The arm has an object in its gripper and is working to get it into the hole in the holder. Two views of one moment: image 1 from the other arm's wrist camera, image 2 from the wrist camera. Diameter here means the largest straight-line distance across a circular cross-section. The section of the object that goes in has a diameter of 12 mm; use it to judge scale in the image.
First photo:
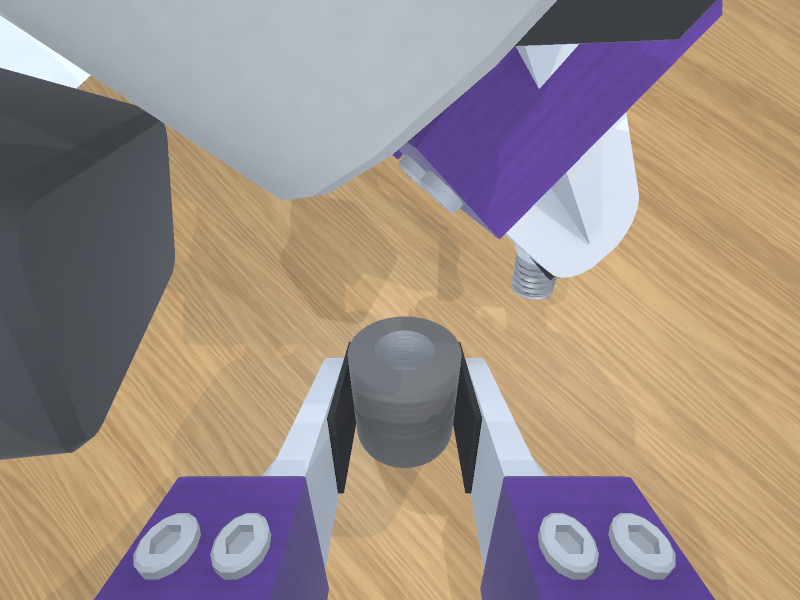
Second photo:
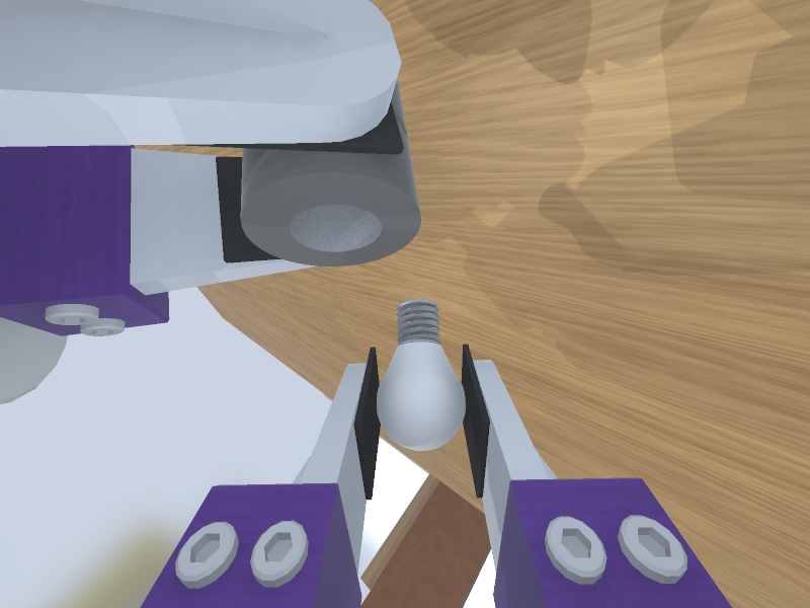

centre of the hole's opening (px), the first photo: (404, 348)
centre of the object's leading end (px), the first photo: (531, 288)
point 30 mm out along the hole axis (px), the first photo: (404, 218)
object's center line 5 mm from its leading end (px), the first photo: (534, 274)
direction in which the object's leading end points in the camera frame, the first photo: [0.06, 0.78, 0.63]
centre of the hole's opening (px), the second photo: (337, 231)
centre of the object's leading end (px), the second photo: (417, 306)
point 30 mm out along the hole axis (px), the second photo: (353, 448)
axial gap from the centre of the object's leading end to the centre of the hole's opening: 1.0 mm
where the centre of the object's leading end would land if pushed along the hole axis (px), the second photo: (417, 303)
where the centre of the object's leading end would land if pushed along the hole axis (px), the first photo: (530, 291)
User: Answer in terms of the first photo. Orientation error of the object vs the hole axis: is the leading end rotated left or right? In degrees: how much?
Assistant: 1.0 degrees right
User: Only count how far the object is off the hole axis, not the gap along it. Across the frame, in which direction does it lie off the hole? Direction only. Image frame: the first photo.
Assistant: right
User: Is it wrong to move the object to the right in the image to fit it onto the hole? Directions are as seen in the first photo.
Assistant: Yes
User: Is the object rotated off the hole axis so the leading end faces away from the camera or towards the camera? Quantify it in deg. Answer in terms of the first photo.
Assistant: 8.5 degrees away
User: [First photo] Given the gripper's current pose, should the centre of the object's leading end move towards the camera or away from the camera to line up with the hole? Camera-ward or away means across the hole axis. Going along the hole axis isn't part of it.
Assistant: towards
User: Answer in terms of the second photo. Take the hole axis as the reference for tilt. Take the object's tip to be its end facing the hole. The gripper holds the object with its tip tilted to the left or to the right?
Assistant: The tip is tilted to the right.
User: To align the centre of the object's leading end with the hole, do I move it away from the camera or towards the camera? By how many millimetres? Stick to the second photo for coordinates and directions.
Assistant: 43.5 mm towards
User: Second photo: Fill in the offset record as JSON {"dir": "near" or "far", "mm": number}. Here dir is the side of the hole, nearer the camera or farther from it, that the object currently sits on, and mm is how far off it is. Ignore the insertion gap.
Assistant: {"dir": "far", "mm": 43.5}
